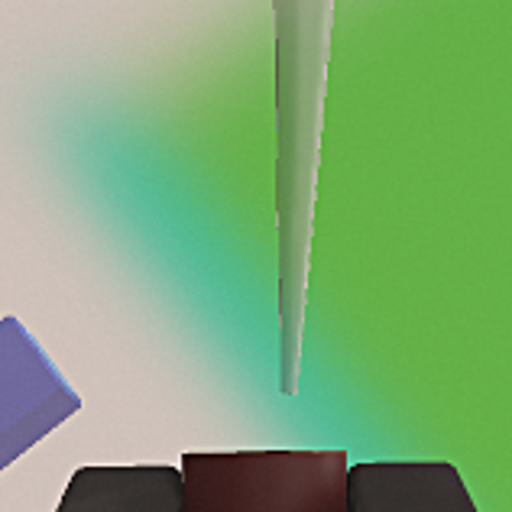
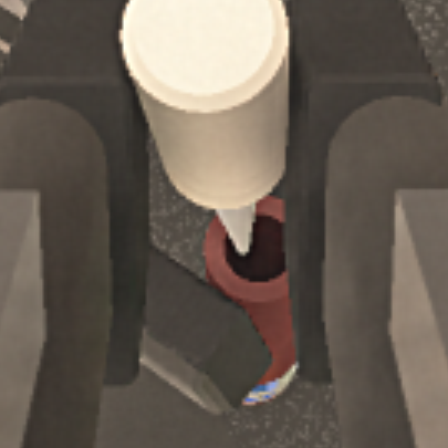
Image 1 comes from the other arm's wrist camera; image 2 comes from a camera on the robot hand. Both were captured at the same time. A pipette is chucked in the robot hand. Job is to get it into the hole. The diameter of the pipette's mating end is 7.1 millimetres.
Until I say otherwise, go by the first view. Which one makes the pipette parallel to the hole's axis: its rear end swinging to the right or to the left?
Left

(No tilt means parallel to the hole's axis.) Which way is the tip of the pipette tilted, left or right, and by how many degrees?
Left, 3 degrees

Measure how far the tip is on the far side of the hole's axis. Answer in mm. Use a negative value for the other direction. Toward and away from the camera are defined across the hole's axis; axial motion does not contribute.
-1

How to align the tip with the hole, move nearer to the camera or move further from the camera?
Further

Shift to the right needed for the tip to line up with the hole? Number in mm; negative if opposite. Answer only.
-2

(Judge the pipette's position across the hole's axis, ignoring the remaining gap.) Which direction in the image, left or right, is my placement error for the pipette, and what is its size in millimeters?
Right, 2 mm

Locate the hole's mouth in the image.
(264, 452)

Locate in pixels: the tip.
(288, 394)

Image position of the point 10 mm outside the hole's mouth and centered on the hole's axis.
(262, 336)

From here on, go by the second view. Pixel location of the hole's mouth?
(259, 248)

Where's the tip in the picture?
(243, 248)

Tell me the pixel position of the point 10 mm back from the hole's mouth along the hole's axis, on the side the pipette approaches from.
(260, 230)

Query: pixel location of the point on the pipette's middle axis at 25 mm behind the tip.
(236, 208)

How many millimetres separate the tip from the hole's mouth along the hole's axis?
5 mm

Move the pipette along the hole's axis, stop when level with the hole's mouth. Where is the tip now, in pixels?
(243, 256)

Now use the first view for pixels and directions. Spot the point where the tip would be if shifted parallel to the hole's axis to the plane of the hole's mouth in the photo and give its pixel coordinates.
(289, 452)
